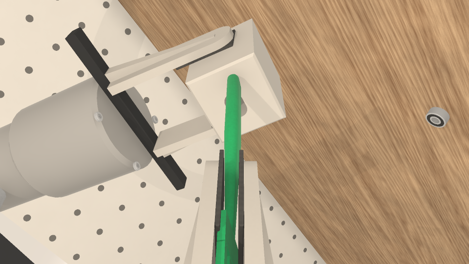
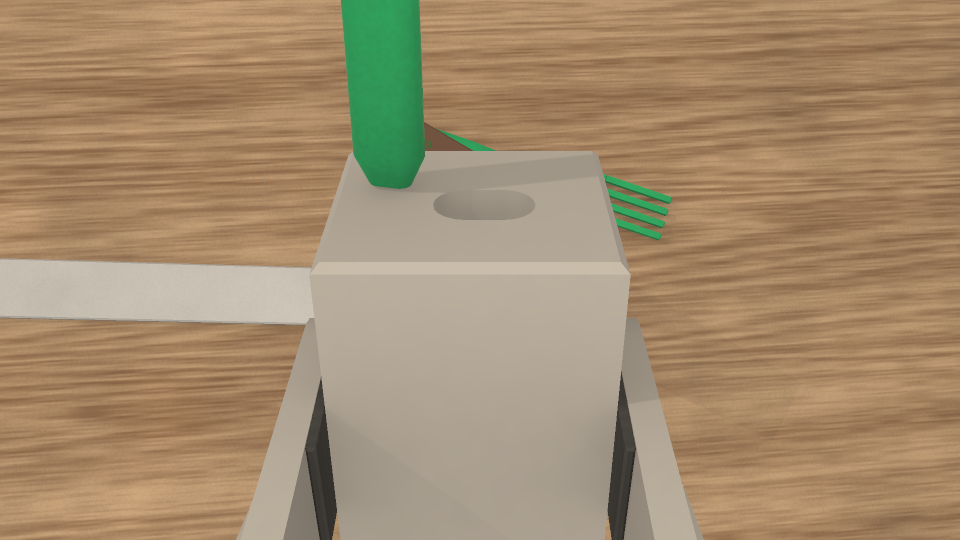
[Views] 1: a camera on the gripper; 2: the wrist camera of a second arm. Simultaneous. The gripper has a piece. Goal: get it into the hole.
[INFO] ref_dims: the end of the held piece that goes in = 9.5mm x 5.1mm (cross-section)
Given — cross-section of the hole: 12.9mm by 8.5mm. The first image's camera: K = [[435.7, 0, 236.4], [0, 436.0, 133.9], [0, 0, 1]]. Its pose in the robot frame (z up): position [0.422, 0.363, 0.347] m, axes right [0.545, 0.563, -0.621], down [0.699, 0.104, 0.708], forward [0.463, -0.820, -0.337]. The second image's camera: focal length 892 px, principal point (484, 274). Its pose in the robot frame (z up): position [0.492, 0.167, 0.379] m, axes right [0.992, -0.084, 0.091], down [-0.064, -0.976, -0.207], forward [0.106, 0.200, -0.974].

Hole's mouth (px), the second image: (484, 204)
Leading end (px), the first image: (234, 79)
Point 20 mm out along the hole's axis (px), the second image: (484, 48)
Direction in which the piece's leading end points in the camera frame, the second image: [0.00, 0.86, 0.51]
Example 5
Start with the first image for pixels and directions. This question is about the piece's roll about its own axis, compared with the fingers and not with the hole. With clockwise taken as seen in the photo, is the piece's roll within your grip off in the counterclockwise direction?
Yes
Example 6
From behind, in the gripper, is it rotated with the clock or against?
against
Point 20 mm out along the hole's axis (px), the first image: (235, 129)
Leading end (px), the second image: (390, 182)
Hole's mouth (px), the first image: (235, 105)
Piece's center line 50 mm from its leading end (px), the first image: (232, 145)
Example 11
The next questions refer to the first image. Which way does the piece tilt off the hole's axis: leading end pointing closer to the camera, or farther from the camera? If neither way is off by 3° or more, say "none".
none
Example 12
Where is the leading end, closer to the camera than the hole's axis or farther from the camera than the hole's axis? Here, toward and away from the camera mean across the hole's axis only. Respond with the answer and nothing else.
Closer
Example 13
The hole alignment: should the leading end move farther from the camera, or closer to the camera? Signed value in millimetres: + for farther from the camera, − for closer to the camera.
13.3
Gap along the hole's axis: 0.5 mm
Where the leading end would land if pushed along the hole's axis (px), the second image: (391, 186)
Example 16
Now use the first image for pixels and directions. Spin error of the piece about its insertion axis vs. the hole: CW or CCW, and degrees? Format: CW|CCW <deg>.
CW 14.4
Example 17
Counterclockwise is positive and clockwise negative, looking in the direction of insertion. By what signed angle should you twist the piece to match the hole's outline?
+14.4°
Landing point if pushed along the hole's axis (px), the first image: (234, 79)
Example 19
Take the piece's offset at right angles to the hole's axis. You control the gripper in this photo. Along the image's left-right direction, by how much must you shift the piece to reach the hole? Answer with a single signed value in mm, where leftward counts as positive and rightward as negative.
-0.9 mm
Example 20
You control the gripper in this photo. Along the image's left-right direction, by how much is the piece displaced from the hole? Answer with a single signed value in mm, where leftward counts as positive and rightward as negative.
+0.9 mm
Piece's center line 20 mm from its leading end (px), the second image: (381, 30)
